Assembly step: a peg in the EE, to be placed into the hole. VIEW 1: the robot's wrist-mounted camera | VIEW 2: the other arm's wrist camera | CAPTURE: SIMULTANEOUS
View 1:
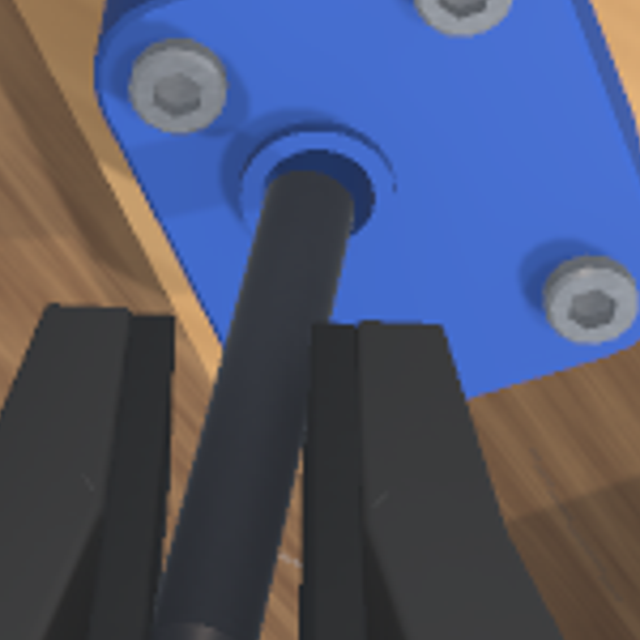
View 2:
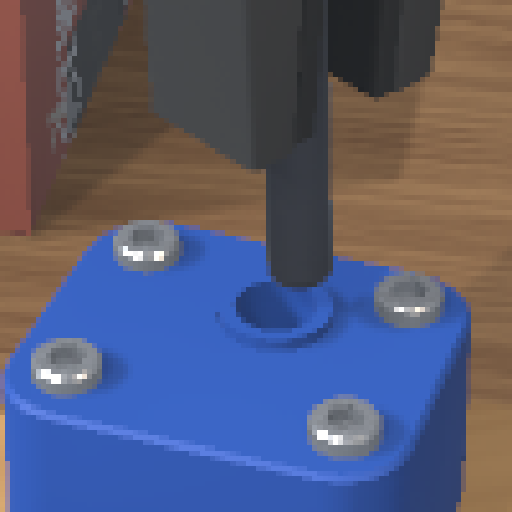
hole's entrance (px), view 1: [317, 198]
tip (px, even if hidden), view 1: [311, 196]
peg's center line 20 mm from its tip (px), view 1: [249, 447]
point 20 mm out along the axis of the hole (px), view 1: [317, 395]
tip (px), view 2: [300, 280]
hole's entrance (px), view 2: [276, 305]
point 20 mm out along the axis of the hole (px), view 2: [278, 104]
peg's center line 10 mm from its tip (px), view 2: [297, 166]
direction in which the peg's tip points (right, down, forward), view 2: [0.03, 0.97, 0.23]
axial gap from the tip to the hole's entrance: 4 mm
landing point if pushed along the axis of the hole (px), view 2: [300, 314]
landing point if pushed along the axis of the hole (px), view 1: [312, 165]

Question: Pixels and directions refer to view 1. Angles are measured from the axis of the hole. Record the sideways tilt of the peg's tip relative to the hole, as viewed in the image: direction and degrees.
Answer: Right, 9.3°

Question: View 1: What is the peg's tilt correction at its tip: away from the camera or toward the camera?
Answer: The tip needs 10.6° away from the camera.

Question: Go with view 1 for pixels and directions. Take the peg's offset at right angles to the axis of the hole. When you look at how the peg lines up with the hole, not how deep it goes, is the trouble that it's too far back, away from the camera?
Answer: No

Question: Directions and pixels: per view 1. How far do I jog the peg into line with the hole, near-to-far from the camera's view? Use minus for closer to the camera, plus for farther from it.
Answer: +2 mm

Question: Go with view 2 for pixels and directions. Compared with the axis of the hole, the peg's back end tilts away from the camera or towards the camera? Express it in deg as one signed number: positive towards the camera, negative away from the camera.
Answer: -13.9

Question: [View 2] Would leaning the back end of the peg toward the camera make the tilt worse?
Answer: No
